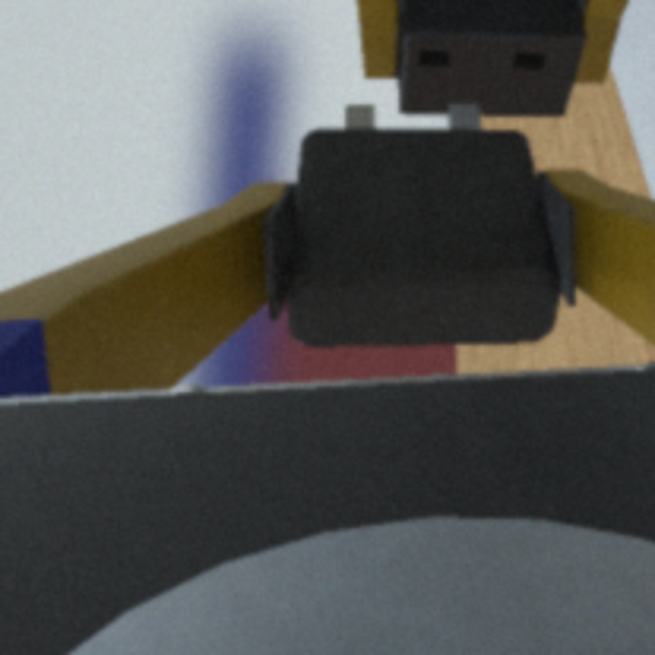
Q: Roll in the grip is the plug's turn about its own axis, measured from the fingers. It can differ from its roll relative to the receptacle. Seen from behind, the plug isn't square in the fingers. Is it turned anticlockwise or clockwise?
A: clockwise
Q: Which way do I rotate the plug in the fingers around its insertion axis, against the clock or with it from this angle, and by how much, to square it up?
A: Against the clock, 4°
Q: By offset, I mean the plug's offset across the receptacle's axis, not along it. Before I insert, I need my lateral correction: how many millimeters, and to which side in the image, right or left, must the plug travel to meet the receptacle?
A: 17 mm, right
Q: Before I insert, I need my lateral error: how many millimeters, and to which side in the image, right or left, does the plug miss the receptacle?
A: 17 mm, left
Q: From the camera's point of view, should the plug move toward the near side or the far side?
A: Toward the far side.
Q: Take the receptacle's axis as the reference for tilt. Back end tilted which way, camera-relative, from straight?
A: Toward the camera.
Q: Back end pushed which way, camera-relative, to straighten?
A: Away from the camera.
